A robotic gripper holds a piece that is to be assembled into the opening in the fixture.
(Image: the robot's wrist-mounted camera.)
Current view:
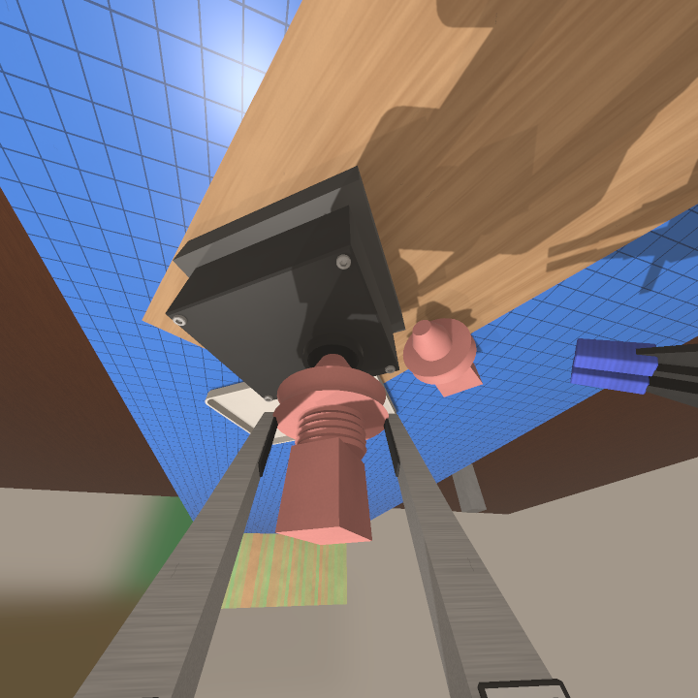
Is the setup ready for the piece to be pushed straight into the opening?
Yes. It's lined up and straight, so guide it straight in.
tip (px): (333, 362)
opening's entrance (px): (333, 361)
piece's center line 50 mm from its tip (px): (330, 442)
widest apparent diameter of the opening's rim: 49 px
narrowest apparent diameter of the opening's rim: 31 px
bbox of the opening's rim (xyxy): [308, 344, 357, 376]
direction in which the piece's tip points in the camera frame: [-0.02, -0.74, 0.67]
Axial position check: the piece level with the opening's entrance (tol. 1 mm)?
yes
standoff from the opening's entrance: 0.1 mm
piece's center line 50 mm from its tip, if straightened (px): (330, 442)
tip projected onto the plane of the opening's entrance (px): (333, 361)
